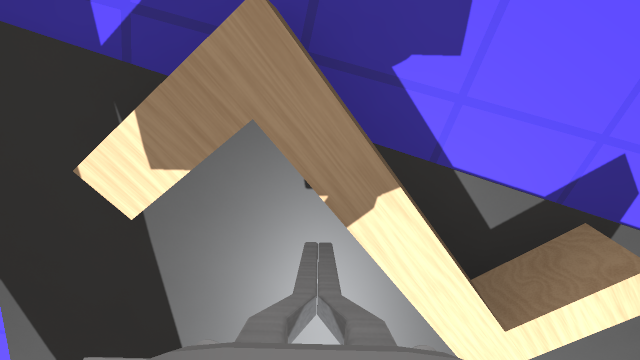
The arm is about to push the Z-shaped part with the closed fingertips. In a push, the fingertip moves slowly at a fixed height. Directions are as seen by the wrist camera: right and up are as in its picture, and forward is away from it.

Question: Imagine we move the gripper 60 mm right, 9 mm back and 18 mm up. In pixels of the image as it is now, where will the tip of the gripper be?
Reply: [501, 204]

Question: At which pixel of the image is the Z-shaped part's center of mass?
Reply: [391, 221]

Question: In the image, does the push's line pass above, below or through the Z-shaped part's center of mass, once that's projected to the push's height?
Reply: Through it

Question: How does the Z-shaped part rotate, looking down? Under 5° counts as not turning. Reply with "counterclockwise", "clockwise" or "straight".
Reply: straight
